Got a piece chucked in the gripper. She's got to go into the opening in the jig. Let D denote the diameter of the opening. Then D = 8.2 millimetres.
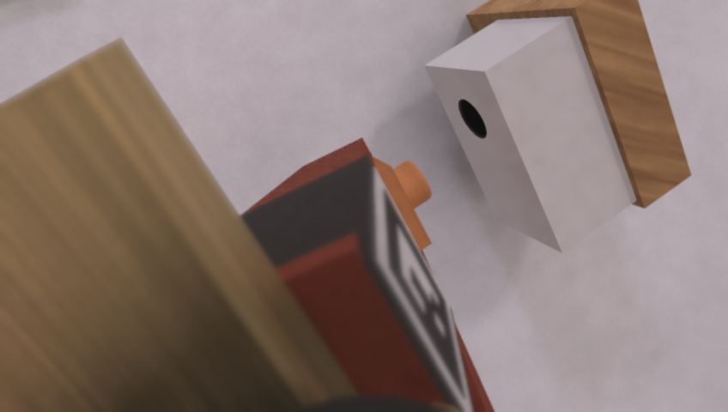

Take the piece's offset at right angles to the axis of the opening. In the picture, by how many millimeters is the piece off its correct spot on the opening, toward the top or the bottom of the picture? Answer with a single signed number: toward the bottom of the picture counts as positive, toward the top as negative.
+4 mm

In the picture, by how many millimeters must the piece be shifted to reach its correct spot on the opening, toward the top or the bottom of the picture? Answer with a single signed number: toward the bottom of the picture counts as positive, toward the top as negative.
-4 mm

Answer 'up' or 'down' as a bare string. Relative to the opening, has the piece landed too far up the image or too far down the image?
down

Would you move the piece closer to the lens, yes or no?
No

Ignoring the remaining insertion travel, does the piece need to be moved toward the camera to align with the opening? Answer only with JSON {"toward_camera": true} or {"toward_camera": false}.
{"toward_camera": false}
